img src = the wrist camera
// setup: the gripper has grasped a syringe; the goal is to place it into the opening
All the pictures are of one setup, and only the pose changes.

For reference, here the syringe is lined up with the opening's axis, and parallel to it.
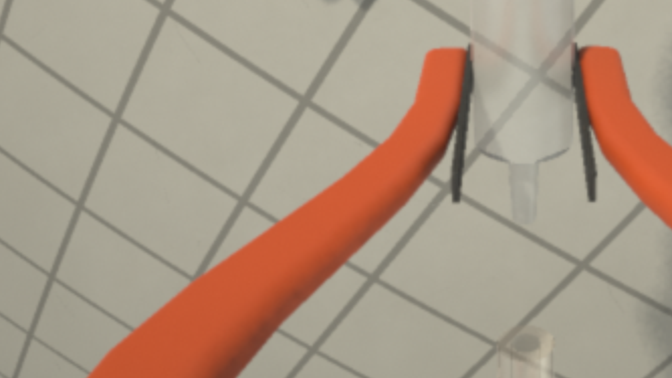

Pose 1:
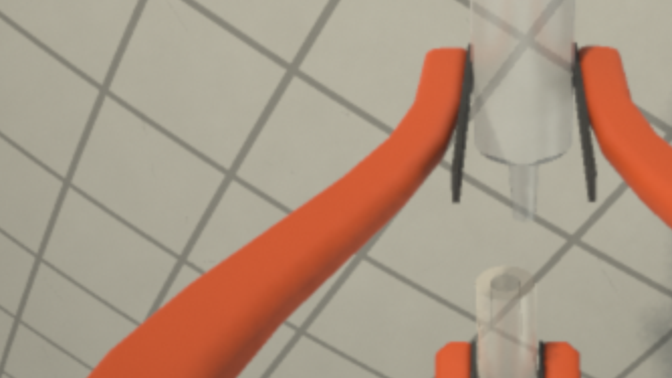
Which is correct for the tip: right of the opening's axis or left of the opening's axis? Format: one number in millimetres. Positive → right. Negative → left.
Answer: 3.1
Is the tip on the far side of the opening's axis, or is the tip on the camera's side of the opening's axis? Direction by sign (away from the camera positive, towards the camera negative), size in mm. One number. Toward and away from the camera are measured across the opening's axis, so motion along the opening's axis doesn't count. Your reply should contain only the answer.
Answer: -0.1
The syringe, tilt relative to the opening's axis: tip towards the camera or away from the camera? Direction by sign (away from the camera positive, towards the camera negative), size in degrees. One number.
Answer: 4
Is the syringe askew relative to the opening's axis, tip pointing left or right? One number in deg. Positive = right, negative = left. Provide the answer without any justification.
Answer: 0
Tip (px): [523, 214]
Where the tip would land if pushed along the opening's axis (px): [524, 283]

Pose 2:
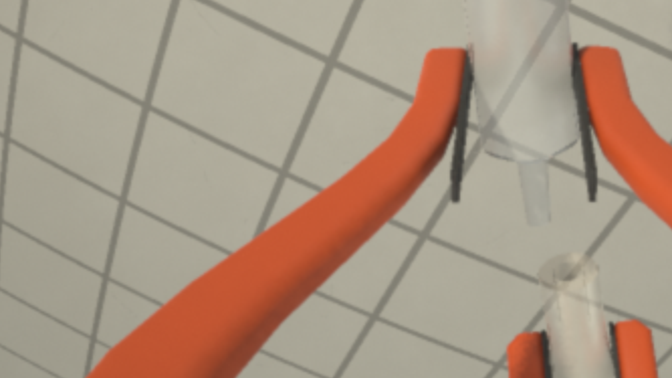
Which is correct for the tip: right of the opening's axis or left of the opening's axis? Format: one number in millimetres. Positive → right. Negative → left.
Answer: -3.3
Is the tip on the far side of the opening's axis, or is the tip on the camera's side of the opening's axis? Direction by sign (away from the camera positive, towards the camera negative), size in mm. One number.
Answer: -0.9
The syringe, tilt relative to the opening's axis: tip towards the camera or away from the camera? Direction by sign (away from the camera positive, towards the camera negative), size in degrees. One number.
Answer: -6
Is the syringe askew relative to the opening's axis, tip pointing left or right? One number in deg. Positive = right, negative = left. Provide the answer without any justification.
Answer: -3
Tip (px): [538, 220]
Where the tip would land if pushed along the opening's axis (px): [548, 278]

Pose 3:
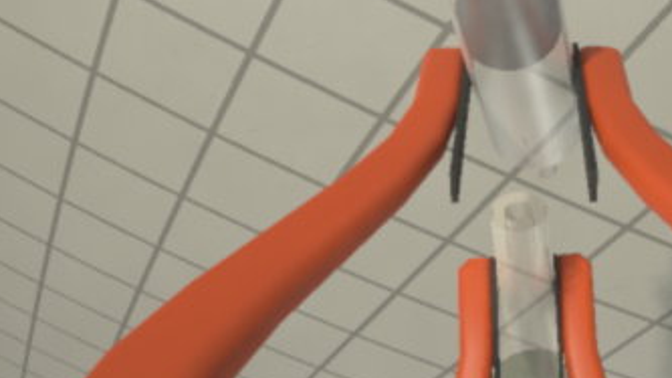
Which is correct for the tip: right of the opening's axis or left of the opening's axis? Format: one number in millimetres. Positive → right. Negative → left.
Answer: 5.2
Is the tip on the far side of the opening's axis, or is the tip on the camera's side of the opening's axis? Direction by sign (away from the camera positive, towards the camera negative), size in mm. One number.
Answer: 0.4
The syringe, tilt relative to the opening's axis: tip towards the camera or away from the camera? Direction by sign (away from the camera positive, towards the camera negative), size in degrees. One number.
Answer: 19
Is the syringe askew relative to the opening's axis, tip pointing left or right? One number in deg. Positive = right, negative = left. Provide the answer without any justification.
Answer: 5
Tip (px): [546, 169]
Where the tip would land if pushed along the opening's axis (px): [548, 207]

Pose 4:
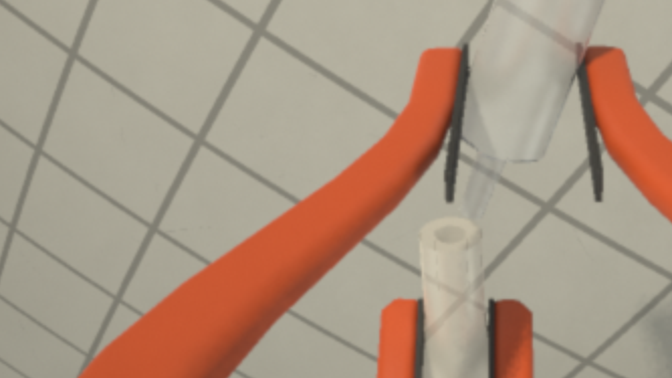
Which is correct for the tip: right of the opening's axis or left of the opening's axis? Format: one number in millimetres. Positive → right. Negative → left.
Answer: 3.3
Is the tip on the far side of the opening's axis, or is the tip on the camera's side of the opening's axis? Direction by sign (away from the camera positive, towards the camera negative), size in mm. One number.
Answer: 0.5
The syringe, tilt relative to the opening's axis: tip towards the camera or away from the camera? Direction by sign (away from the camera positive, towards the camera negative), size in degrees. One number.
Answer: 0
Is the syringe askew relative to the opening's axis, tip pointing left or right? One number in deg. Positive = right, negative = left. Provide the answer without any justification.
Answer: -19
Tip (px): [471, 212]
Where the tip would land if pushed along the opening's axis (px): [471, 231]

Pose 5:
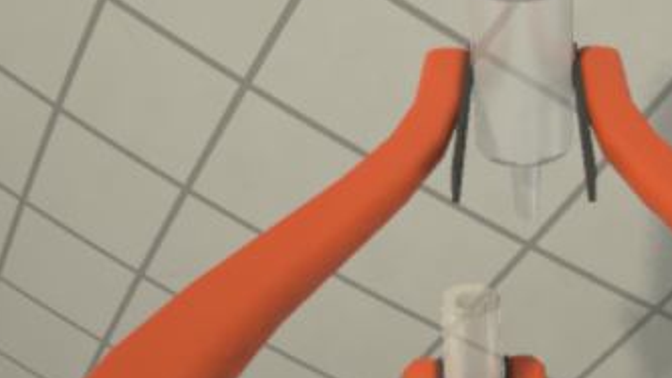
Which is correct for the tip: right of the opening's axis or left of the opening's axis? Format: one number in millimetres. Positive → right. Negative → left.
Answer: 9.5
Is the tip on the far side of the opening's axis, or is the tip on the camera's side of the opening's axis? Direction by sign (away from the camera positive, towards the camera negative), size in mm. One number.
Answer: 0.4
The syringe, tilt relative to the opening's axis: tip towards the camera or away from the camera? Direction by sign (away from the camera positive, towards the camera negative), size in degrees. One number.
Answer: 6
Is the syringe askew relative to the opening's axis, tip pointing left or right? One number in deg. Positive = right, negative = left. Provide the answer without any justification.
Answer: 1
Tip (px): [527, 212]
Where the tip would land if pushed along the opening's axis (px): [528, 297]
